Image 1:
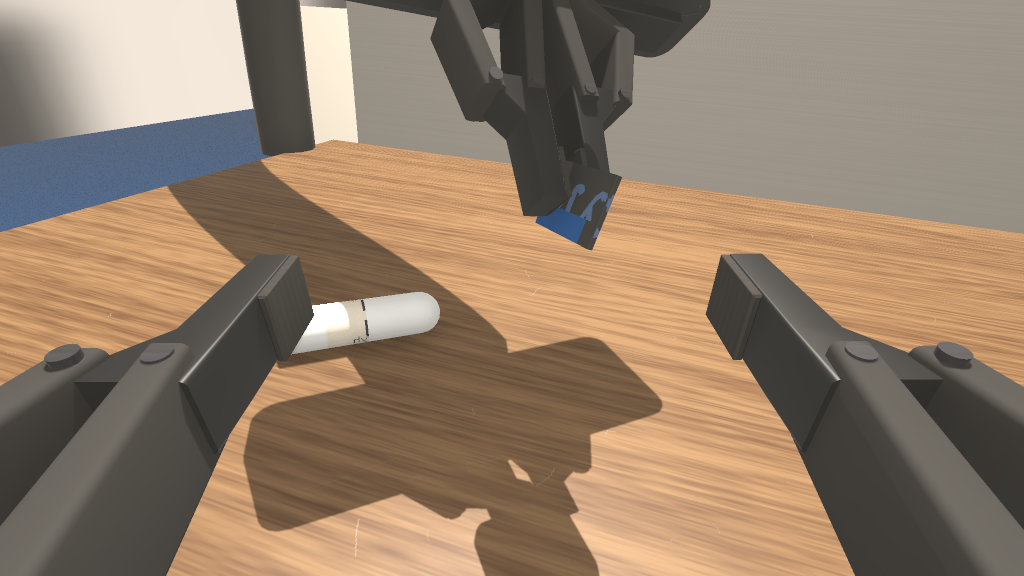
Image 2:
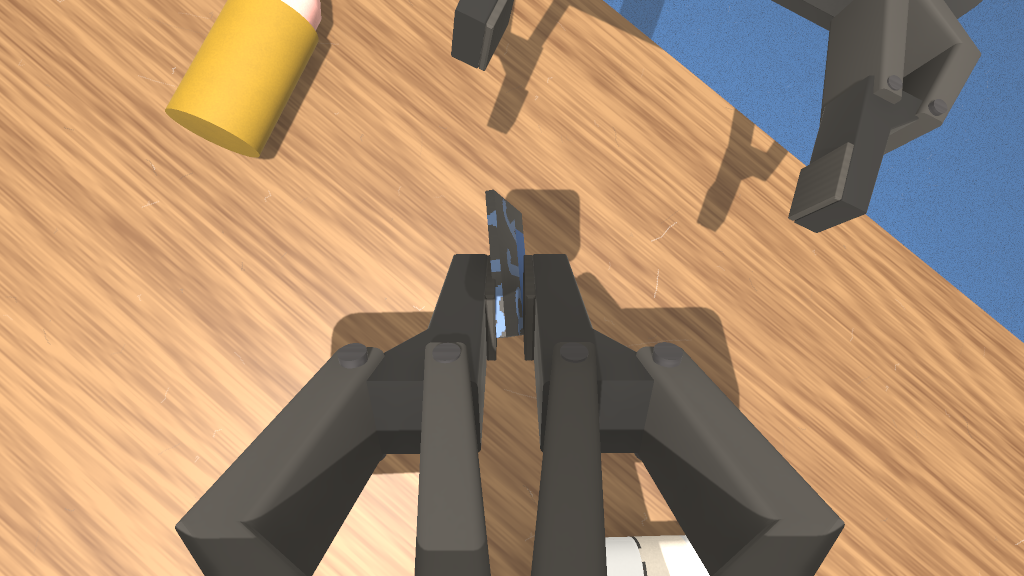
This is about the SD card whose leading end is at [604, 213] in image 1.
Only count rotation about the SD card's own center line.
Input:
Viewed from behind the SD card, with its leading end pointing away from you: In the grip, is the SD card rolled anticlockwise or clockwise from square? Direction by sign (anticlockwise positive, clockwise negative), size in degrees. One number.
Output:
+16
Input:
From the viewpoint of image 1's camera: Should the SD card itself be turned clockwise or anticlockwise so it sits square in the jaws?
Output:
Anticlockwise
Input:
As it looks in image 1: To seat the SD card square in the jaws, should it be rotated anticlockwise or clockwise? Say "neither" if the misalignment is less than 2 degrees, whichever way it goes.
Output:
Anticlockwise
